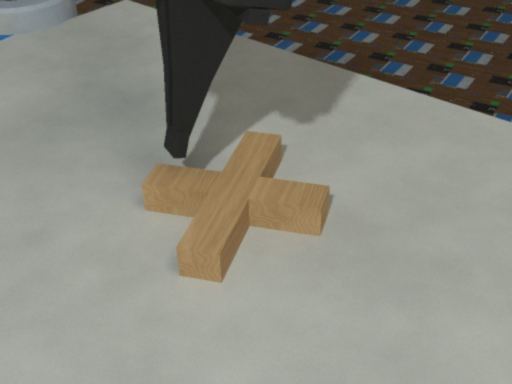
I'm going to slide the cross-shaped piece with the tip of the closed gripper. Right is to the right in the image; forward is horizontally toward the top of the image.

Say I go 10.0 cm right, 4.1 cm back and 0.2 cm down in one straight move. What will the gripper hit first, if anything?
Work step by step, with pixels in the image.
Path of the gripper's tip: (174, 152) to (385, 196)
Height above the table: 2.5 cm to 2.3 cm
Nothing is in the way.
Answer: Nothing
